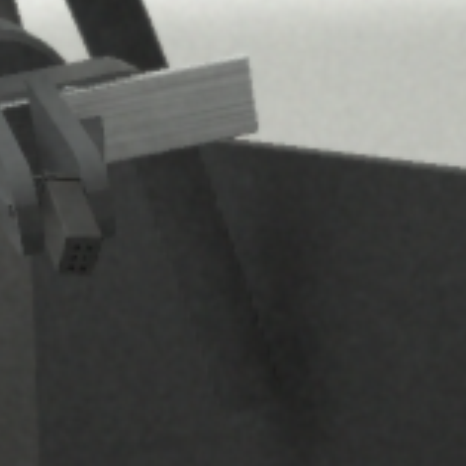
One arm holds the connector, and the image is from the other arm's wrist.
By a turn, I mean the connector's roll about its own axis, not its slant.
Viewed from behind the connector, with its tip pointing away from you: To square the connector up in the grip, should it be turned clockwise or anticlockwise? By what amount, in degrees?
Clockwise, 18°
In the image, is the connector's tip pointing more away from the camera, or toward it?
Toward
